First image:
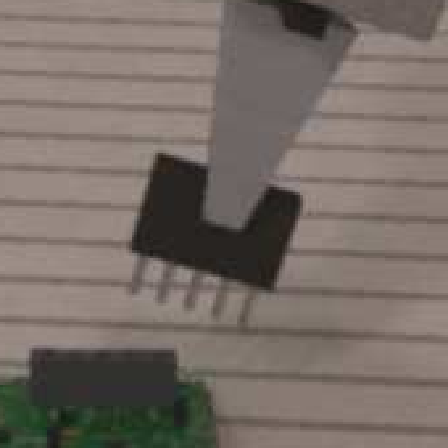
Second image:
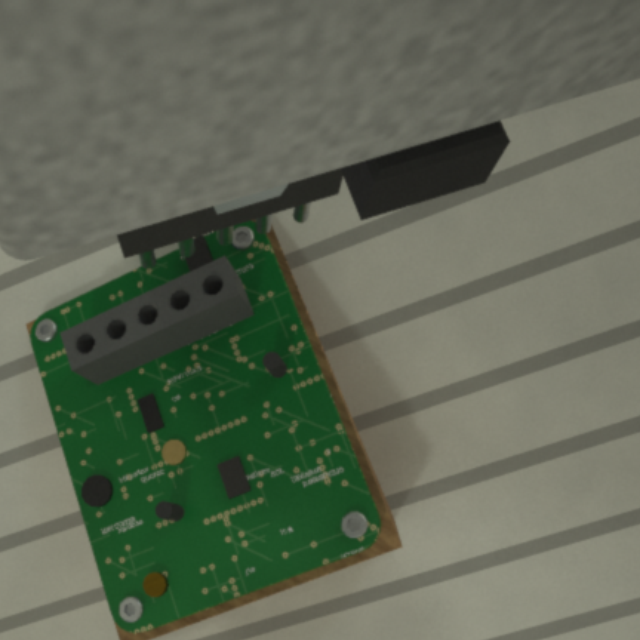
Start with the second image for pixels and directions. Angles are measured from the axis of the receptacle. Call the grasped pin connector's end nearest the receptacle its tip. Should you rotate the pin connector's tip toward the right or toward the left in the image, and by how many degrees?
Toward the right, 16°
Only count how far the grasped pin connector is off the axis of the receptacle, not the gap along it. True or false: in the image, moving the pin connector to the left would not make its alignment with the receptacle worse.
True
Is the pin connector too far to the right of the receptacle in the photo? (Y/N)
Y
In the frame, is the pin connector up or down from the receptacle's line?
It's up from the line in the frame.
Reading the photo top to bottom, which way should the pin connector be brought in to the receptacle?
Toward the bottom
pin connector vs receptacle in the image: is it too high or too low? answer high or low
high
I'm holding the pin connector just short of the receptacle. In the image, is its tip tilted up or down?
Down
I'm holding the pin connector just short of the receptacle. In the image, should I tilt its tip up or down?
Up
